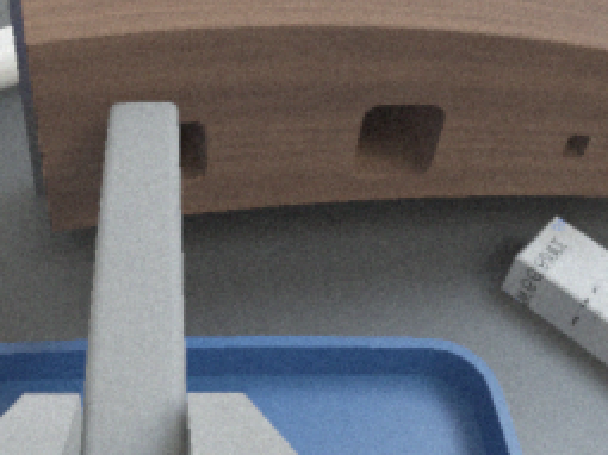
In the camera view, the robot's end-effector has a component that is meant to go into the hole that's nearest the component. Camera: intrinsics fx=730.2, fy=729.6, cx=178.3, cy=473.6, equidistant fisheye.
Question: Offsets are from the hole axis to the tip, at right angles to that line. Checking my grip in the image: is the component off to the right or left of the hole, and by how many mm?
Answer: Left, 3 mm
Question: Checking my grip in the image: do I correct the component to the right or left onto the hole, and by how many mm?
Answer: Right, 3 mm
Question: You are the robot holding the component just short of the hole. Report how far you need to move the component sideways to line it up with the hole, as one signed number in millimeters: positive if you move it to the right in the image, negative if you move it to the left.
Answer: +3 mm
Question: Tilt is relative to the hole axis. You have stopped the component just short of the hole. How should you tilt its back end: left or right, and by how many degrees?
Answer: Right, 10°
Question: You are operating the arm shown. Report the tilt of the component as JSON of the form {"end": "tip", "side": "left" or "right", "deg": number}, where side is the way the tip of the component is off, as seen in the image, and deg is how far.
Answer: {"end": "tip", "side": "right", "deg": 10}
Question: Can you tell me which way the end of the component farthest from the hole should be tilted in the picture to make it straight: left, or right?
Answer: Right
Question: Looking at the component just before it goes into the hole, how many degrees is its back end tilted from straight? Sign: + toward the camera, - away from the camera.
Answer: +3°
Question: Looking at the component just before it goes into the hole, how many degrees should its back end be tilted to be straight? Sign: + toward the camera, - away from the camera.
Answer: -3°
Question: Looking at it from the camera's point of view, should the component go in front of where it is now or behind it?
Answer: behind
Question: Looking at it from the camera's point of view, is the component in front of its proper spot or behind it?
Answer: front
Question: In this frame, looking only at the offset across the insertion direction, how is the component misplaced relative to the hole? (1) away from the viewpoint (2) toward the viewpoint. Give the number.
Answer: 2
